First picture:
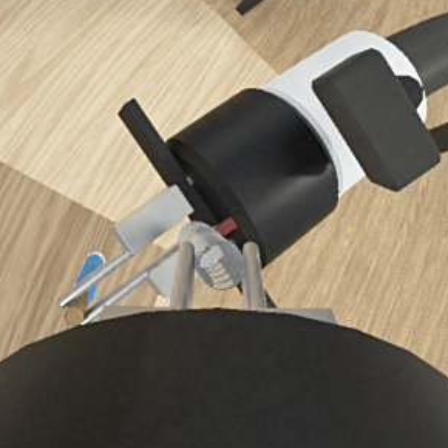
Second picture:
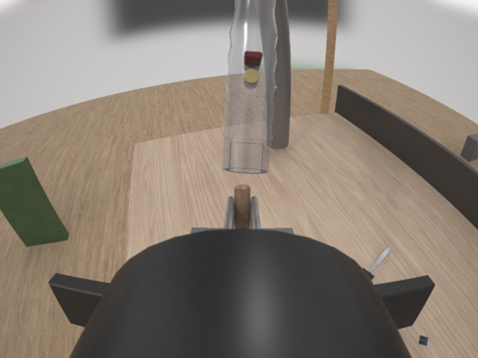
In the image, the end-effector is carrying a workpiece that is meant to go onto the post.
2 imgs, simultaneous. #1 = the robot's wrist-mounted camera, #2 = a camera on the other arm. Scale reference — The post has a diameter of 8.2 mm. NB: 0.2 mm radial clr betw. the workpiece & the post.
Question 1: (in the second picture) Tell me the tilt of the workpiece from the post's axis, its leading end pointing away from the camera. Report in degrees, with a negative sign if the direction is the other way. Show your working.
If it were straight, the workpiece would be seen about 83° from end-on
It's seen about 83° from end-on
Its back end leans 83 - 83 = 0°
Final answer: 0
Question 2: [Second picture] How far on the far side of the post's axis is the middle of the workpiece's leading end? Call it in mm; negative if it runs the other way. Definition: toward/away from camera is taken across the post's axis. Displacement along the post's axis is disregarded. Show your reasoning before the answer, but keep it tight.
The second picture: leading end at (245, 170), post at (242, 184)
The first picture: leading end at (194, 237), post at (73, 317)
Let g be the gap along the axis, d the offset away from the second picture's camera, and s the offset to the right in the second picture
s ≈ 1.0 mm
In the second picture it looks 3.8 mm out along the axis: 0.98 g + 0.17 d = 3.8
In the first picture it looks -44.7 mm out along the axis: 0.31 g + 0.81 d - 0.51 s = -44.7
Solving: g = 14.3 mm, d = -60.0 mm
Final answer: -60.0
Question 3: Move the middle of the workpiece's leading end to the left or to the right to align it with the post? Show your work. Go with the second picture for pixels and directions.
Leading end at (245, 170), post at (242, 184)
Gap along the axis ≈ 14.5 mm
Pushed straight on, it lands at (245, 223)
Its miss has a component of 2.7 px to the right
Scale that way ≈ 2.58 px/mm
Offset = 2.7 / 2.58 = 1.0 mm
Final answer: left
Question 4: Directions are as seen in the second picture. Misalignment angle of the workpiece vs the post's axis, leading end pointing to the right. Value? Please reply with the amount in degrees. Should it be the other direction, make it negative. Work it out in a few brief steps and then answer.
Leading end at (245, 170)
30 mm back along its center line: (252, 58)
If it were straight, that would be at (245, 58)
The difference has a component of 6.4 px to the right
At about 3.78 px/mm, that's 6.4 / 3.78 = 1.7 mm
Its back end leans asin(1.7 / 30) = 3° that way, so its leading end points to the left
Final answer: -3
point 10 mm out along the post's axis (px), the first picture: (70, 324)
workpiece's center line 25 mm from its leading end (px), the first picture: (200, 243)
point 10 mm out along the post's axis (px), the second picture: (242, 165)
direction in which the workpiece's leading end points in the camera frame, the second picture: [-0.06, 0.99, 0.16]
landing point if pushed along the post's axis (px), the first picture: (190, 232)
